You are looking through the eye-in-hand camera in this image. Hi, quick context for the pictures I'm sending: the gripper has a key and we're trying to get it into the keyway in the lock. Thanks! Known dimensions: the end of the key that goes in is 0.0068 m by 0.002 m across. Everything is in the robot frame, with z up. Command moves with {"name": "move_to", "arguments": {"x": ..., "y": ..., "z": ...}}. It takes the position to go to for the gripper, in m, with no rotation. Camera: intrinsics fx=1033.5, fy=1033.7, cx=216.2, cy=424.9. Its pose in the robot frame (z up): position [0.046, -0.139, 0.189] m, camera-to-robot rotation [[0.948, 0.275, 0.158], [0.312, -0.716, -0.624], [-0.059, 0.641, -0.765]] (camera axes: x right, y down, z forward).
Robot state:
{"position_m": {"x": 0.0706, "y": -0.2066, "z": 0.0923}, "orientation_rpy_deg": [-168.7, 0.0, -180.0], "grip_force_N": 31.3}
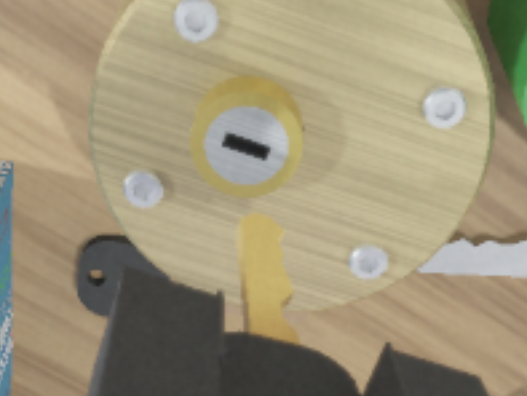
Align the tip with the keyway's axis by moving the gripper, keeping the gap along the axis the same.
{"name": "move_to", "arguments": {"x": 0.0671, "y": -0.2044, "z": 0.0923}}

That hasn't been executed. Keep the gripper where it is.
{"name": "move_to", "arguments": {"x": 0.0706, "y": -0.2066, "z": 0.0923}}

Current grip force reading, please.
31.3 N
